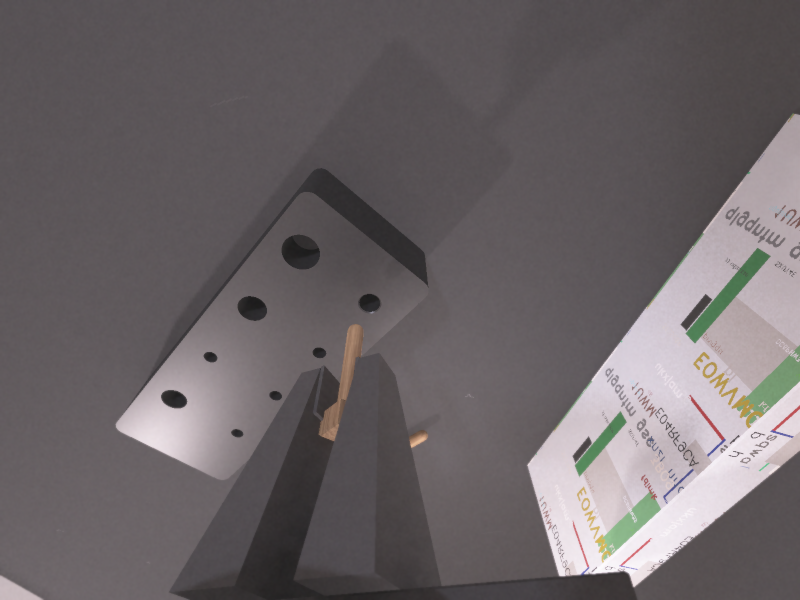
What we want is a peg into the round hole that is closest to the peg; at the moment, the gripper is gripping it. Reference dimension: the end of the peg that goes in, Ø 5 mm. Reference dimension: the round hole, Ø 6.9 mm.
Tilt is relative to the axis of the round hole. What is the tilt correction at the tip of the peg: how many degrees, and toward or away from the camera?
13° away from the camera

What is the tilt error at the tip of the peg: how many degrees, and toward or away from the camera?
13° toward the camera

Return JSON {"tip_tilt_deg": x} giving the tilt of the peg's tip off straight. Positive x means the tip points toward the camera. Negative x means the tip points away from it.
{"tip_tilt_deg": 13}

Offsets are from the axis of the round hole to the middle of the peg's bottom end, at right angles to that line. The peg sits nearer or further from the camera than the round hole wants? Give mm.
Further, 3 mm.

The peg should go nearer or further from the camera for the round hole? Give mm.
Nearer, 3 mm.

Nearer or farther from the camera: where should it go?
nearer

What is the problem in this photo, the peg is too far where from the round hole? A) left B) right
A
